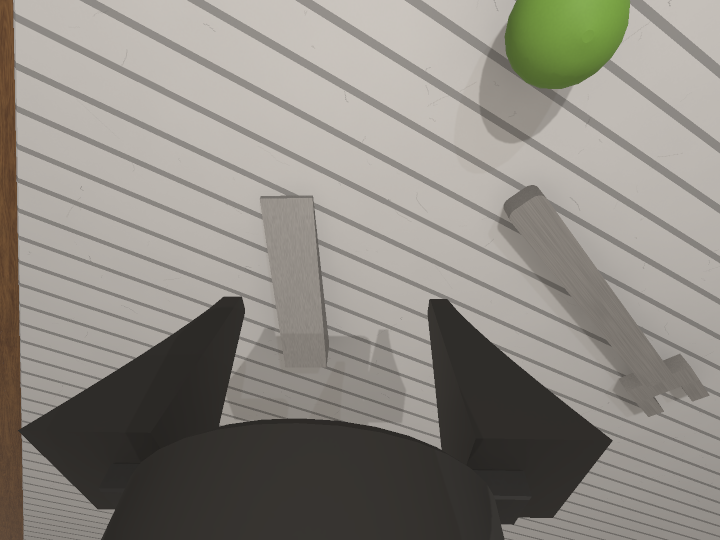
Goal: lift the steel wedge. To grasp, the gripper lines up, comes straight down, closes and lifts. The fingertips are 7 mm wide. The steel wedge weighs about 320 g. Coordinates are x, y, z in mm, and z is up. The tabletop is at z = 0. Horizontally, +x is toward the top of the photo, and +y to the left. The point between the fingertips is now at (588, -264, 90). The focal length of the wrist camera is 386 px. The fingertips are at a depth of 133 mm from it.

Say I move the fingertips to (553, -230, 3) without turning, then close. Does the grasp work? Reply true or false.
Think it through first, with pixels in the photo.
Open fingertips: (235, 244) and (345, 246)
Their height above the table: 3 mm
Way in: clear.
The fingers overlap it by 5 mm from their tips.
Width at the pads: 28 mm
Once gripped, the pads press on it head-on.
Weight: about 320 g
Center of mass: (301, 305), 44 mm horizontally from the middle of where it's gripped
The pads can hold that.
Answer: true

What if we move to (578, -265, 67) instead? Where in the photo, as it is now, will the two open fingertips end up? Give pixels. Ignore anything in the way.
(266, 285) and (423, 286)

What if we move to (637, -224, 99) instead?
(38, 181) and (294, 183)

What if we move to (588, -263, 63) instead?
(259, 258) and (418, 259)

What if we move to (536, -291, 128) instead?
(321, 488) and (505, 491)

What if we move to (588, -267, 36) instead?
(281, 222) and (422, 224)

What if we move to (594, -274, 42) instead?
(293, 218) and (441, 219)

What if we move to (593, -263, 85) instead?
(241, 283) and (425, 285)
